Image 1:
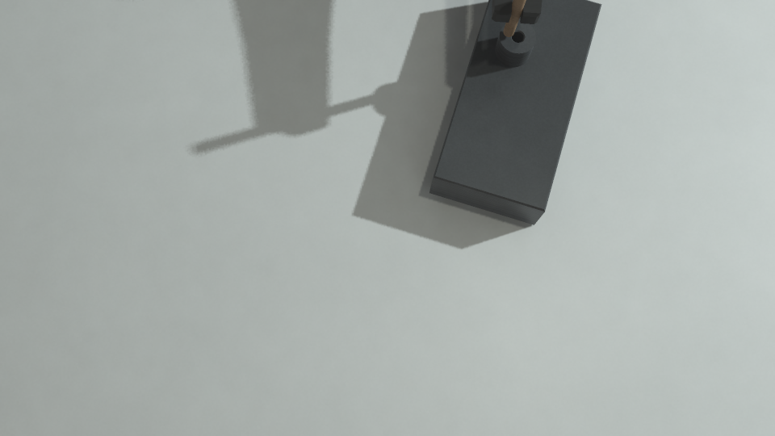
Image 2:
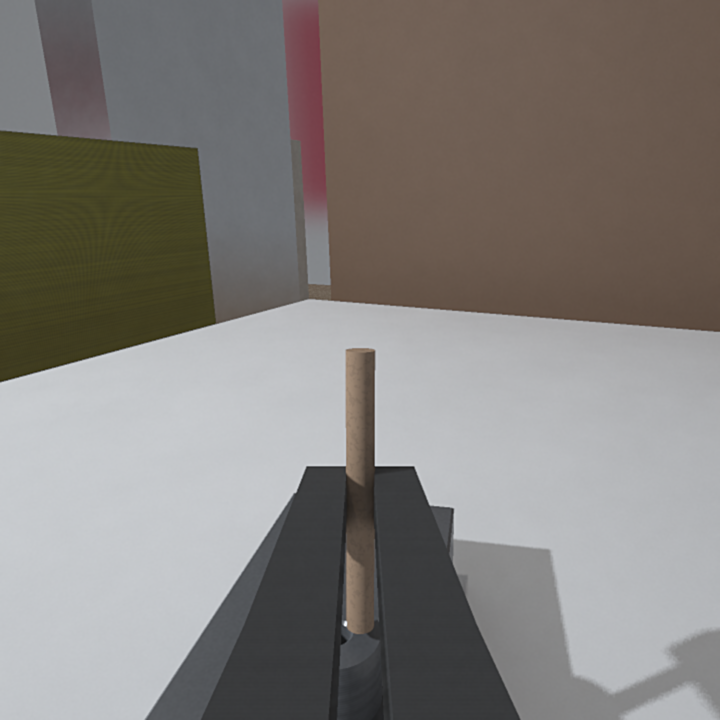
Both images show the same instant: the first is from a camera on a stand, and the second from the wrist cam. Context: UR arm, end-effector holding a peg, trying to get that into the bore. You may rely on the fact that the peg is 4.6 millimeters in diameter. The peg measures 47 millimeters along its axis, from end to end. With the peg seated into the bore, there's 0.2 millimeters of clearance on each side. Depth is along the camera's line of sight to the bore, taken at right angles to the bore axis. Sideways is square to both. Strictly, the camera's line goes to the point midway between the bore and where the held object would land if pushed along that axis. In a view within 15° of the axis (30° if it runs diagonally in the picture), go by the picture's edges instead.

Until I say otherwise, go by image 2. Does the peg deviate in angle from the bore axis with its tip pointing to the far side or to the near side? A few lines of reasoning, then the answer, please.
Tip at (360, 624)
30 mm back along its center line: (360, 453)
If it were straight, that would be at (354, 462)
The difference has a component of 9.5 px to the far side
At about 2.93 px/mm, that's 9.5 / 2.93 = 3.2 mm
Its upper end leans asin(3.2 / 30) = 6° that way, so its tip points to the near side
Answer: Near side
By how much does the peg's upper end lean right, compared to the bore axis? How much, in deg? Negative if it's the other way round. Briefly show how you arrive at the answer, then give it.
Tip at (360, 624)
30 mm back along its center line: (360, 453)
If it were straight, that would be at (354, 462)
The difference has a component of 6.5 px right
At about 6.44 px/mm, that's 6.5 / 6.44 = 1.0 mm
Its upper end leans asin(1.0 / 30) = 2° that way, so its tip points left
Answer: 2
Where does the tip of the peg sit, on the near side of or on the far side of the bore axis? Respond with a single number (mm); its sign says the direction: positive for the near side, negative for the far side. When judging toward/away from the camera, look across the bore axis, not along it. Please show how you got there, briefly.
Image 2: tip at (360, 624), bore at (336, 632)
Image 1: tip at (508, 31), bore at (517, 36)
Let g be the gap along the axis, d the offset away from image 2's camera, and s the offset to the right in image 2
s ≈ 4.1 mm
In image 2 it looks 0.8 mm out along the axis: 0.73 g + 0.68 d - 0.02 s = 0.8
In image 1 it looks 0.7 mm out along the axis: 0.48 g - 0.83 d - 0.29 s = 0.7
Solving: g = 2.2 mm, d = -1.0 mm
Answer: 1.0
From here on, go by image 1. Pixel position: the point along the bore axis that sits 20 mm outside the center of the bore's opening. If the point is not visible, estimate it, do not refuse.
(526, 12)
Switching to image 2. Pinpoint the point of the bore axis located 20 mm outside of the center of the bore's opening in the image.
(330, 529)
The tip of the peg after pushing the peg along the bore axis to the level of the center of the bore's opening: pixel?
(360, 635)
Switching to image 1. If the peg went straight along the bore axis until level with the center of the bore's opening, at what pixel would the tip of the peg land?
(507, 34)
